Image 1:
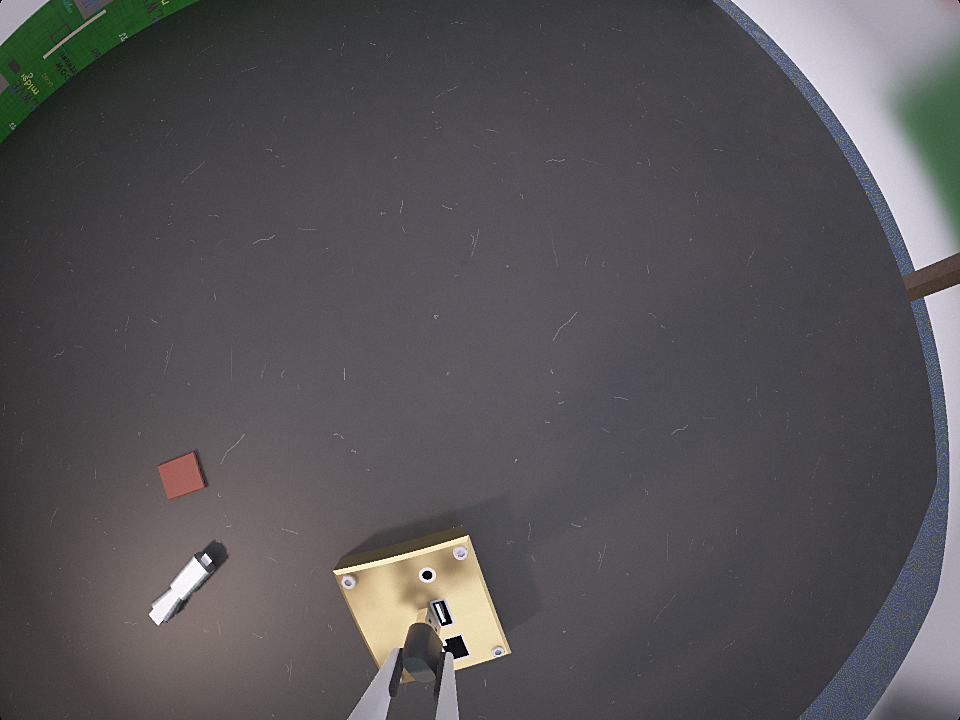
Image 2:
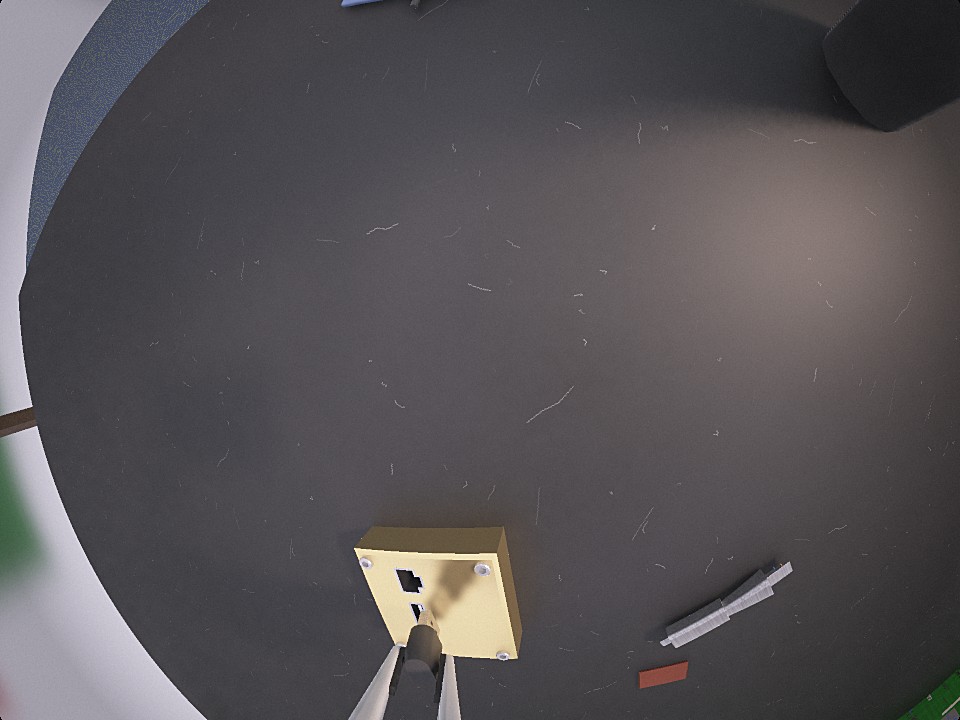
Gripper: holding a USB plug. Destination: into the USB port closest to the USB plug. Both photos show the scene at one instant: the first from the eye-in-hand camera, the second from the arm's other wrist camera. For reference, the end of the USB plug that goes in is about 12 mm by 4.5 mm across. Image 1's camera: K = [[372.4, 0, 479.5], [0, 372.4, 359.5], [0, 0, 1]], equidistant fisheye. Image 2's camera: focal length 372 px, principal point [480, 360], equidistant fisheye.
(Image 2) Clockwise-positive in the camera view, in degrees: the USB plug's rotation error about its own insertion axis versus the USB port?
-8.0°
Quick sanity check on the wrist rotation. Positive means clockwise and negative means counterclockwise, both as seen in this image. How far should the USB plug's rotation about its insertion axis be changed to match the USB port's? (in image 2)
8.0°
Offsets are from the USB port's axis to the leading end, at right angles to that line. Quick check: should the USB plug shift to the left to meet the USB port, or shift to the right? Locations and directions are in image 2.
It should shift to the left.
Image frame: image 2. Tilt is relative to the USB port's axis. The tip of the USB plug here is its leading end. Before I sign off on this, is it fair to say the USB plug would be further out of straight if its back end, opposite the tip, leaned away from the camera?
No
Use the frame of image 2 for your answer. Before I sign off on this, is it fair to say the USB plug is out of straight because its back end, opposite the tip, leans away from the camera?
No
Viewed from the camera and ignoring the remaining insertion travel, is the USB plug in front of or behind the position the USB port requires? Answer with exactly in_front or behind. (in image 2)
in_front
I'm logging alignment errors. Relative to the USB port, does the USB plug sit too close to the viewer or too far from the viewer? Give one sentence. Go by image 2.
It sits too close to the viewer.
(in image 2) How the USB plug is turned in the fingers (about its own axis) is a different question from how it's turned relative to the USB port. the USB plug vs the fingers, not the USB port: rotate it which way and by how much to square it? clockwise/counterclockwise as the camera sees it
clockwise, 25.3°
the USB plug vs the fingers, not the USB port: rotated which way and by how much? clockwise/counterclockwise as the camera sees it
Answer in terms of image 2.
counterclockwise, 25.3°
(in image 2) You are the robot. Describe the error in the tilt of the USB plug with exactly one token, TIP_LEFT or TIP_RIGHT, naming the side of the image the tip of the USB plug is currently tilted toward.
TIP_LEFT
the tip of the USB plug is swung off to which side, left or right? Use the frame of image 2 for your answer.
left
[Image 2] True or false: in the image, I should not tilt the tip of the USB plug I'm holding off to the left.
True
